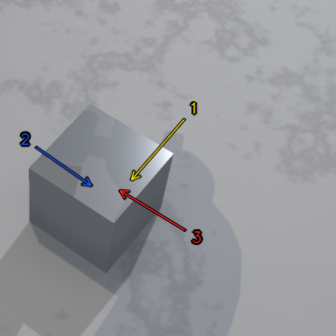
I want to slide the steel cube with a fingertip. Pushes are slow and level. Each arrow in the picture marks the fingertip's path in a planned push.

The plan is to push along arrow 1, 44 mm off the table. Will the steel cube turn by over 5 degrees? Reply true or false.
true
